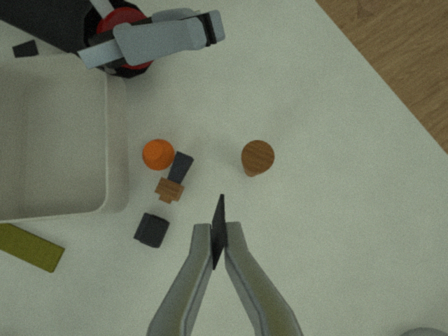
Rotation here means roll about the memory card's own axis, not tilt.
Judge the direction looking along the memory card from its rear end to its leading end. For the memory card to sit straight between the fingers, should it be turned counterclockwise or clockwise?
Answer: Counterclockwise
